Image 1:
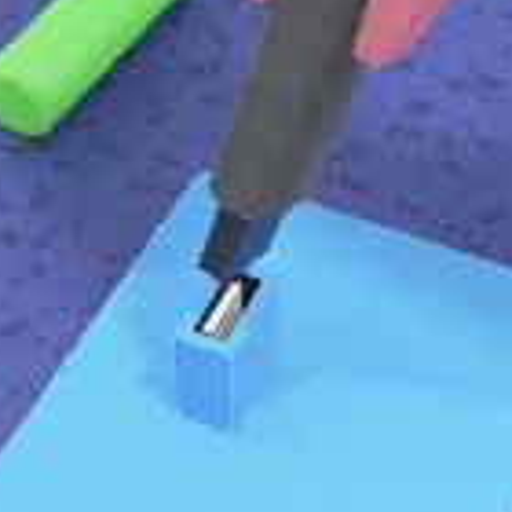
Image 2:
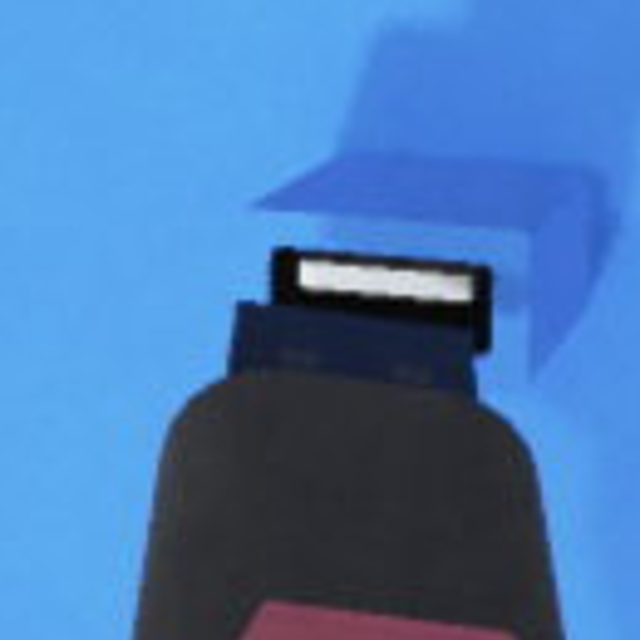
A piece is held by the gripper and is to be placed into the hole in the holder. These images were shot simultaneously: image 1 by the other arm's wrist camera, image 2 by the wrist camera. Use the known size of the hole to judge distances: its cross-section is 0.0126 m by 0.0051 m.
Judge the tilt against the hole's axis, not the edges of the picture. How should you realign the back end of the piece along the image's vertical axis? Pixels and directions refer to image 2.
Tilt it up
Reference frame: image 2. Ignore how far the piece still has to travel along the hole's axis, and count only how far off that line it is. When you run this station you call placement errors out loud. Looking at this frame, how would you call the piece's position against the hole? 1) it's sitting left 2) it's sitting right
2
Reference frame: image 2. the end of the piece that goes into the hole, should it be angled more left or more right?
right
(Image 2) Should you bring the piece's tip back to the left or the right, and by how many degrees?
The right, 16°
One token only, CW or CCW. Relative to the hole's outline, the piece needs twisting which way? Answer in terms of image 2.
CCW
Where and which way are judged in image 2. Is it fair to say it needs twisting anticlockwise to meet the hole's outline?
Yes
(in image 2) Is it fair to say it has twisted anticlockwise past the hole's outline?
No
